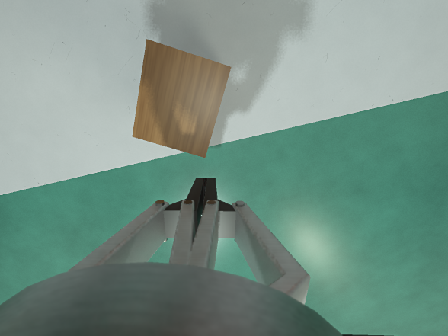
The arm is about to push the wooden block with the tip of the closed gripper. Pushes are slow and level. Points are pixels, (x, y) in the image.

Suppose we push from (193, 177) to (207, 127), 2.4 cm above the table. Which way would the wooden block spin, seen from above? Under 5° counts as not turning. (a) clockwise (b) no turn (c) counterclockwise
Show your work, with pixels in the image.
In the image, it goes mostly up.
The center of mass is at (184, 104).
The push's line passes right of the center of mass.
Pushing up, right of the center of mass, turns it counterclockwise.
Answer: c
